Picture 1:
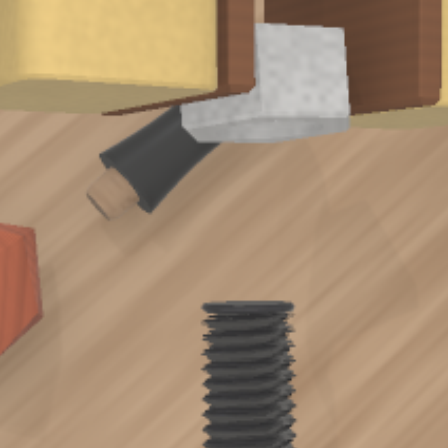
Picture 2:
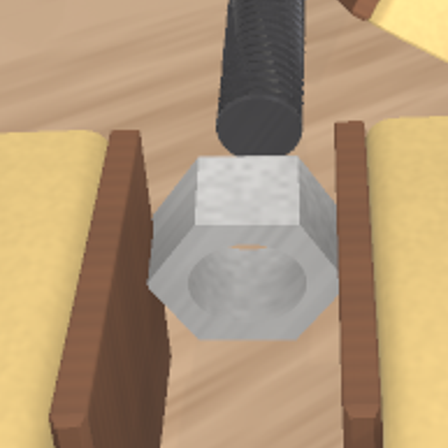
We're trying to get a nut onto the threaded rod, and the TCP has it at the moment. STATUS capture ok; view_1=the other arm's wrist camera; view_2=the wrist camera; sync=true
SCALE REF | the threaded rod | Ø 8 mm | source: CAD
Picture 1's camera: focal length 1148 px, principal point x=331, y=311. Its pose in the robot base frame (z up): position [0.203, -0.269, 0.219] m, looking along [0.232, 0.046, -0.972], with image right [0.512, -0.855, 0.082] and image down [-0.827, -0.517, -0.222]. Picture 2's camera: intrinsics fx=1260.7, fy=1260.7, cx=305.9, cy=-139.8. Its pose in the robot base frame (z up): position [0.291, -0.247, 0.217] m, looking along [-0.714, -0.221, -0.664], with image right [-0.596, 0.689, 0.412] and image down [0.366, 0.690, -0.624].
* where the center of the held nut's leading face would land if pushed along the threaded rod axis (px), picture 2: x=256, y=96
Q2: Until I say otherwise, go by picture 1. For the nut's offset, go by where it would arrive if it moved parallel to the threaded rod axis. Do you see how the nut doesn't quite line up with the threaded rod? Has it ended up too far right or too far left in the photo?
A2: It's ended up too far right.
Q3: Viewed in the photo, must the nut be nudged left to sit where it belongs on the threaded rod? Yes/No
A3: Yes
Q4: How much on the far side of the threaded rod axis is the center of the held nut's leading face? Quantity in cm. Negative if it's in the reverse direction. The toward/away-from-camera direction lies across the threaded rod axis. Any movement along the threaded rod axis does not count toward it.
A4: -0.33
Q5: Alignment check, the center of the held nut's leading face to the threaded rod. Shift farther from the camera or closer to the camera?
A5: farther
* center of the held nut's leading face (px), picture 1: x=269, y=130
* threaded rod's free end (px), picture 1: x=247, y=302
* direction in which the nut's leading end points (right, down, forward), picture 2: [-0.02, -0.55, 0.84]
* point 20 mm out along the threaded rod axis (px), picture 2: x=248, y=308
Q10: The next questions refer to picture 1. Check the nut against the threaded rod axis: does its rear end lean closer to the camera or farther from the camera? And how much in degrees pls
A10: farther, 3.3 degrees
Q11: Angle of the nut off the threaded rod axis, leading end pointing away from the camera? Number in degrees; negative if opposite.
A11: -3.3
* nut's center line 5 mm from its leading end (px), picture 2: x=247, y=264
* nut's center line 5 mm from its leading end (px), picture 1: x=264, y=67
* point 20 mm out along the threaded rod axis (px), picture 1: x=244, y=60
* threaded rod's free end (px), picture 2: x=259, y=130
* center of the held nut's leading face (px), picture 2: x=248, y=212
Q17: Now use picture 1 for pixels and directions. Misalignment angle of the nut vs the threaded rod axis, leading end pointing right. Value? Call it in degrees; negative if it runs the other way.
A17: 3.6
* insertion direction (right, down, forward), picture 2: [0.01, -0.48, 0.88]
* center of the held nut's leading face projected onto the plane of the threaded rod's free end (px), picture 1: x=271, y=305
